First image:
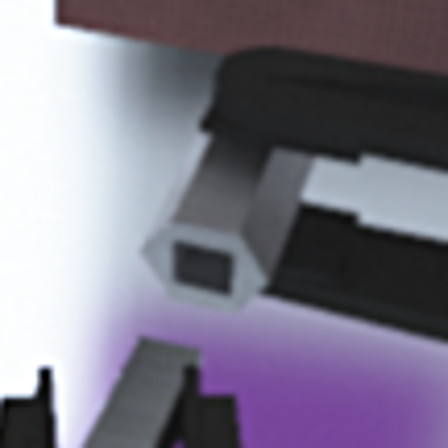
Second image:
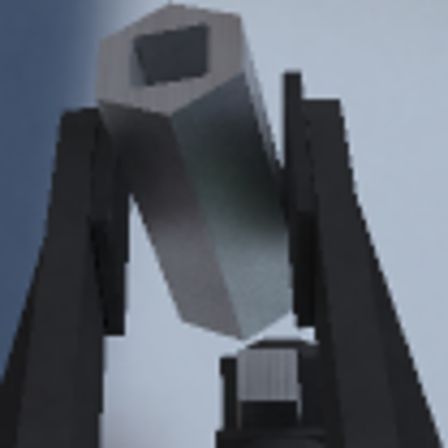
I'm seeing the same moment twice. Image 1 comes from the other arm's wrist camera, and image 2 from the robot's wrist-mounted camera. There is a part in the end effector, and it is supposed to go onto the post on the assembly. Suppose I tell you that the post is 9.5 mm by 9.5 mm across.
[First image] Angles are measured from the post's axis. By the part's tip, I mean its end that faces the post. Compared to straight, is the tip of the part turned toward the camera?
No
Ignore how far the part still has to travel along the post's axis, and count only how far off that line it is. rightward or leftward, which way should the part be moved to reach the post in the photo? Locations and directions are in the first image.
rightward
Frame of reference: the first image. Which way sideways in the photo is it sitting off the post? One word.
left
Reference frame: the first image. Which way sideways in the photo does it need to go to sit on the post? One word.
right
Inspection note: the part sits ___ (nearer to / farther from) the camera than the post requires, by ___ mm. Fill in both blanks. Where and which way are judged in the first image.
Nearer to, 3 mm
